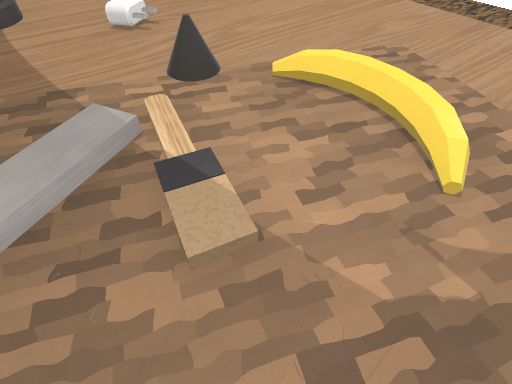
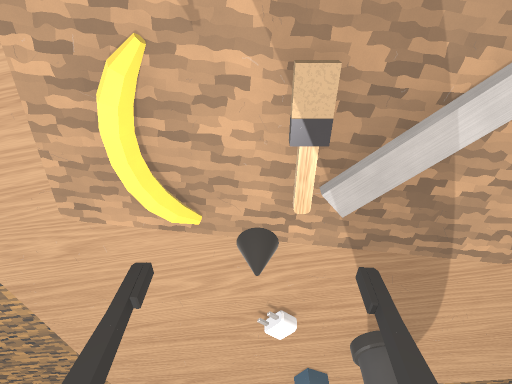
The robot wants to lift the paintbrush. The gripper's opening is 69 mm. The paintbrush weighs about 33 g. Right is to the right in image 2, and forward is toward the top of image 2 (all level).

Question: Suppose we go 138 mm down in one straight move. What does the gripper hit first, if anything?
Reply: Nothing
